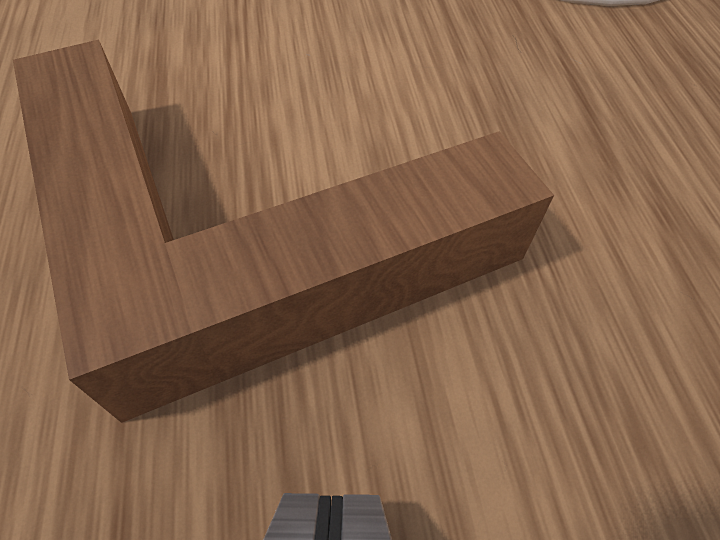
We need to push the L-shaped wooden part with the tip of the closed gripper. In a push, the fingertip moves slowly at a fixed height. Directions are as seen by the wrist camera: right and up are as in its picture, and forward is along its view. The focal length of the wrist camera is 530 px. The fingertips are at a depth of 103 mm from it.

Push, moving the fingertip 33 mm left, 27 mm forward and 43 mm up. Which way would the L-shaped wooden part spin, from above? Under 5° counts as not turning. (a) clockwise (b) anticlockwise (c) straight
a
